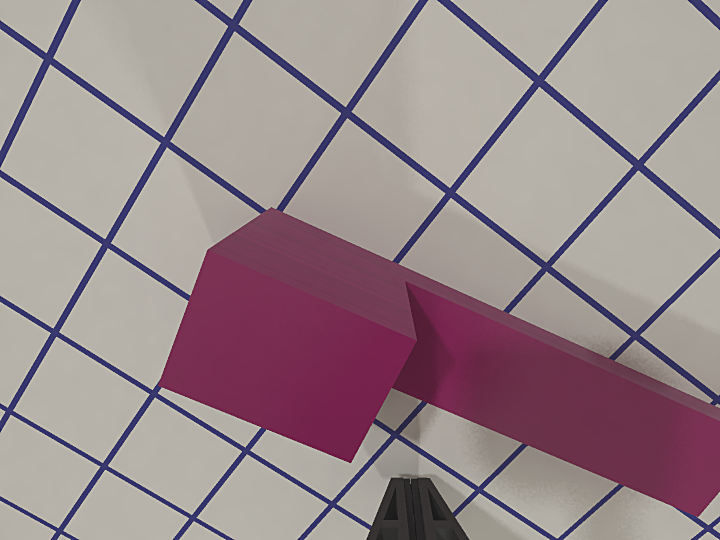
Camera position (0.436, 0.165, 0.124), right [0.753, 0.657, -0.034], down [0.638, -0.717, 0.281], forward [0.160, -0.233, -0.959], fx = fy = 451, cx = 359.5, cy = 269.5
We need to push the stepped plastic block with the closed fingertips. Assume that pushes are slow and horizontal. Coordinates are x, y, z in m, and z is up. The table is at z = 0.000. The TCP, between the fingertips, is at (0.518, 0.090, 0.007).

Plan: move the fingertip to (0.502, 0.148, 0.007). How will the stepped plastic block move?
It slides, and turns counterclockwise by about 30° (seen from above).
